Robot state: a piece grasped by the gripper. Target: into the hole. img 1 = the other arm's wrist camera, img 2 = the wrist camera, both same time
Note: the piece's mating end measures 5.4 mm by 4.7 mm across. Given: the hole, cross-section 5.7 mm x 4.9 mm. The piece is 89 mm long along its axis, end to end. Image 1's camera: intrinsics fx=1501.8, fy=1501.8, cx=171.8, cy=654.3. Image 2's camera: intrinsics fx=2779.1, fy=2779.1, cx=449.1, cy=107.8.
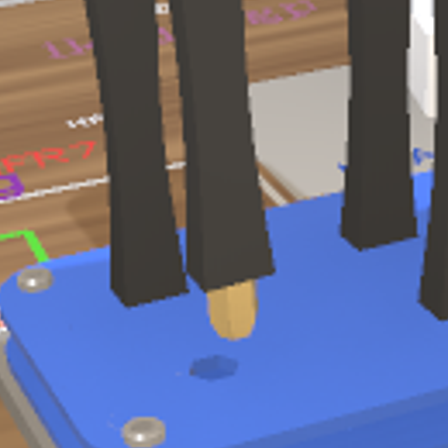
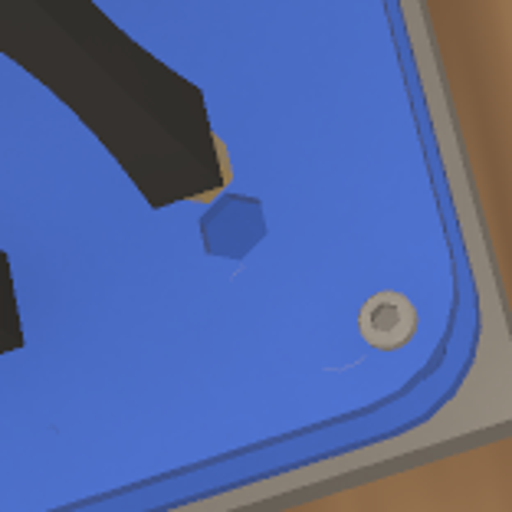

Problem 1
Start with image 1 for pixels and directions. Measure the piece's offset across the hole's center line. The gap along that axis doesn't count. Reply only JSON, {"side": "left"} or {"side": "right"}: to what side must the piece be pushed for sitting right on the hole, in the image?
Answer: {"side": "left"}
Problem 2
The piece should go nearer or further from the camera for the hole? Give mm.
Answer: Nearer, 1 mm.
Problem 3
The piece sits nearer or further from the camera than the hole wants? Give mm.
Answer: Further, 1 mm.
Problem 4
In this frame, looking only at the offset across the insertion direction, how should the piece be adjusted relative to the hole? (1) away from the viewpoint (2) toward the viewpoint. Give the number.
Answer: 2
